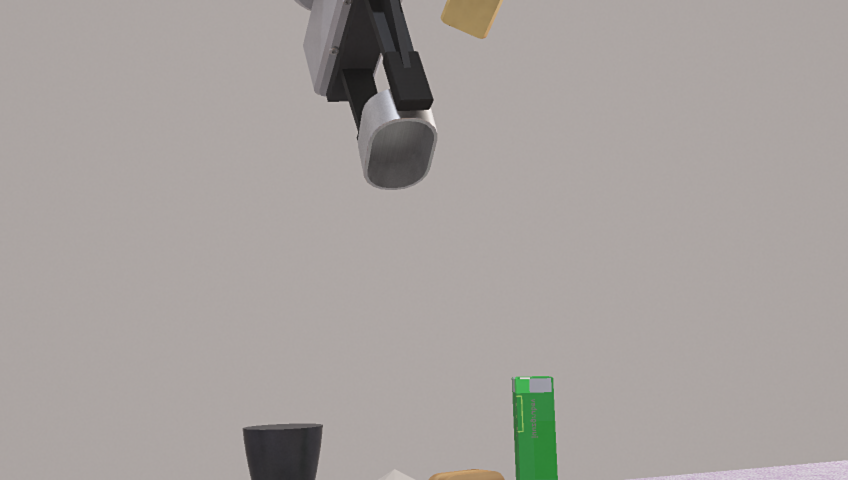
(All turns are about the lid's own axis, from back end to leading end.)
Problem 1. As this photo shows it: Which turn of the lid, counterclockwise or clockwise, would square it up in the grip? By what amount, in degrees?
clockwise, 5 degrees

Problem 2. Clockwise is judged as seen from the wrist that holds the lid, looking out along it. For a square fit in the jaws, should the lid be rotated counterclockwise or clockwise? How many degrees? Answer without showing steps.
counterclockwise, 5 degrees

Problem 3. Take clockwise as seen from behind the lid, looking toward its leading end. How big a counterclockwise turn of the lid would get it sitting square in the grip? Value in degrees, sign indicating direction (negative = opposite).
+5
